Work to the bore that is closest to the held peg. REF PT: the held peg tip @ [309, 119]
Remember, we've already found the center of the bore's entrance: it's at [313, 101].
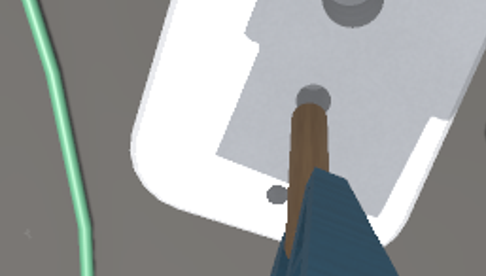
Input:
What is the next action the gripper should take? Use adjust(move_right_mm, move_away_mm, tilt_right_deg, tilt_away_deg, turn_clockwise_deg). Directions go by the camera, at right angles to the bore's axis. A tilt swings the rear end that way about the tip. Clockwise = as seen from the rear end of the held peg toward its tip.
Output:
adjust(0.6, 1.4, 0, 0, 0)
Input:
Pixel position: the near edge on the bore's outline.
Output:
[313, 84]
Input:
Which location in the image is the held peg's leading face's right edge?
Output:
[327, 119]
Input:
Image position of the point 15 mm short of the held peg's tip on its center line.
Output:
[309, 159]
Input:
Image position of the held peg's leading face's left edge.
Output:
[291, 119]
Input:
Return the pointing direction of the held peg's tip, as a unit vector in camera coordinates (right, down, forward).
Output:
[0.00, -0.47, 0.88]
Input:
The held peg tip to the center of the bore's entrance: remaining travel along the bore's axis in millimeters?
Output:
12 mm
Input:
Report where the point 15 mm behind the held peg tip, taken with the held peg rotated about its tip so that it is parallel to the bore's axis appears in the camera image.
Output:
[309, 159]
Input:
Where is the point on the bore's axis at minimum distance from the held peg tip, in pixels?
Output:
[313, 128]
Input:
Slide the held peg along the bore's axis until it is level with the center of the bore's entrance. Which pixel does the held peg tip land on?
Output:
[309, 92]
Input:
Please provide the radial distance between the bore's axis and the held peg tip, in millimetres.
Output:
2
